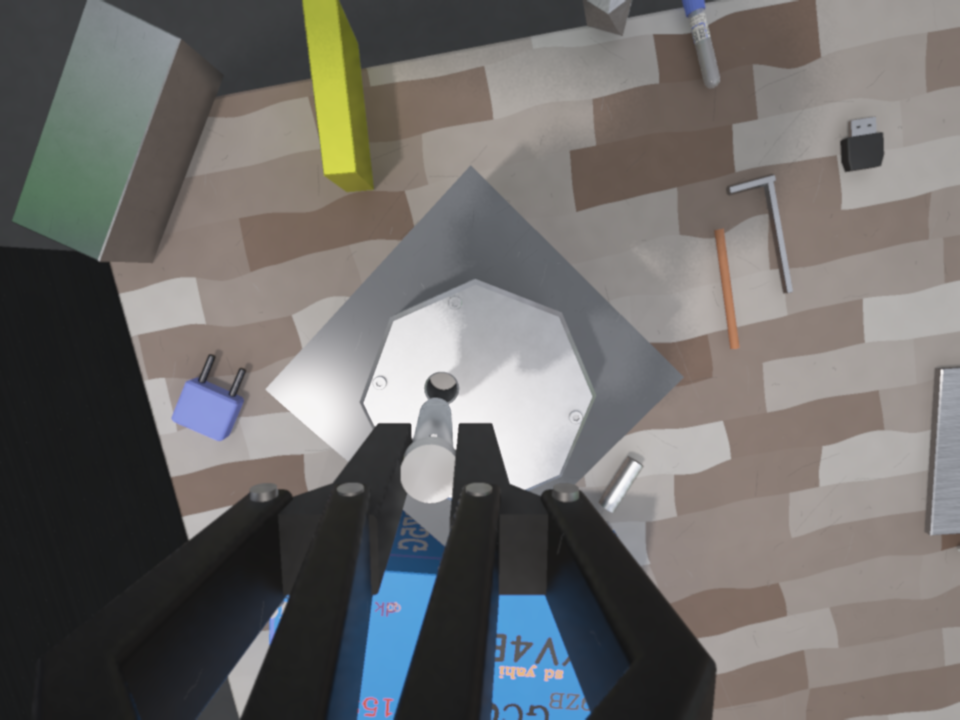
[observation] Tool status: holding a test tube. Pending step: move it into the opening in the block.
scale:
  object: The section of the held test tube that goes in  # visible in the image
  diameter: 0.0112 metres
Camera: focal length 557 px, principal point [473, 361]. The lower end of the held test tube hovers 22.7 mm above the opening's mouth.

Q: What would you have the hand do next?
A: Shift the test tube 0.13 cm to the right and 0.39 cm toward the top of the picture. Then slide it straight in.
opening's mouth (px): [441, 388]
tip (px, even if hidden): [435, 413]
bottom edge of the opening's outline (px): [441, 404]
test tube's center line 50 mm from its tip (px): [431, 457]
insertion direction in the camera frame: [-0.02, -0.15, 0.99]
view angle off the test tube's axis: 12°
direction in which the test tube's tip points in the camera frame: [-0.05, -0.12, 0.99]
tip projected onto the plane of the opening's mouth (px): [438, 399]
